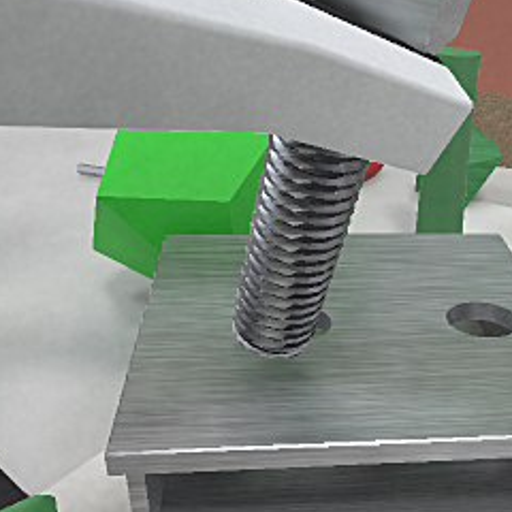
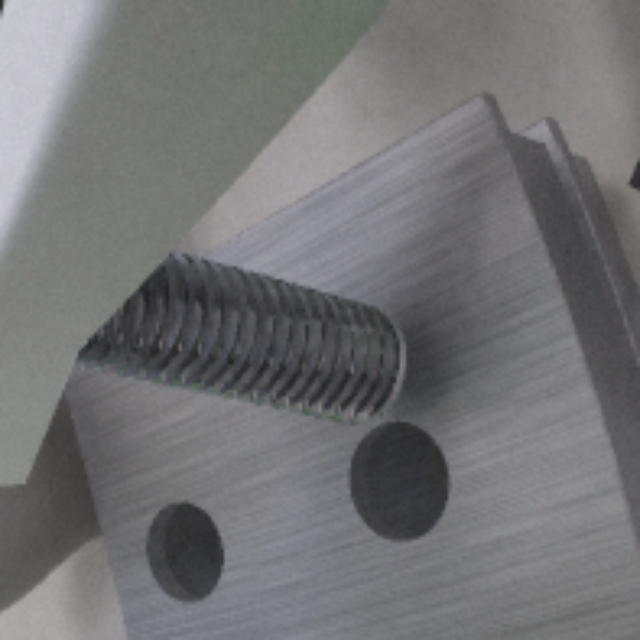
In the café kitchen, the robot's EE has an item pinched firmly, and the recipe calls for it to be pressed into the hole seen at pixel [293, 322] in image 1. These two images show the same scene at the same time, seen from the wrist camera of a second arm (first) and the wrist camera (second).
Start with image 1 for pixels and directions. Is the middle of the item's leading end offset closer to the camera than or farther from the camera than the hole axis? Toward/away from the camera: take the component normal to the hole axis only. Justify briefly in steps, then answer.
Image 1: leading end at (272, 329), hole at (293, 322)
Image 2: leading end at (368, 367), hole at (398, 481)
Let g be the gap along the axis, d the offset away from image 1's camera, and s the offset to the right in image 1
s ≈ -4.2 mm
In image 1 it looks -1.3 mm out along the axis: 0.88 g + 0.48 d + 0.01 s = -1.3
In image 2 it looks -15.3 mm across the axis (down is positive): 1.0 d + 0.06 s = -15.3
Solving: g = 6.8 mm, d = -15.0 mm
So: Closer
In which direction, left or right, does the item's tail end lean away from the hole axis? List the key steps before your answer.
Leading end at (272, 329)
50 mm back along its center line: (334, 95)
If it were straight, that would be at (264, 51)
The difference has a component of 66.5 px right
At about 6.69 px/mm, that's 66.5 / 6.69 = 9.9 mm
Its tail end leans asin(9.9 / 50) = 11° that way, so its leading end points left
So: Right
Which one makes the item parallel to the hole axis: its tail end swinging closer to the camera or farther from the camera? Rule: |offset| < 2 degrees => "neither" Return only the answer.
Farther
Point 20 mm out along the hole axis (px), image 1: (292, 234)
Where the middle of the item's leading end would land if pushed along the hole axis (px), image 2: (392, 365)
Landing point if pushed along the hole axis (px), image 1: (273, 360)
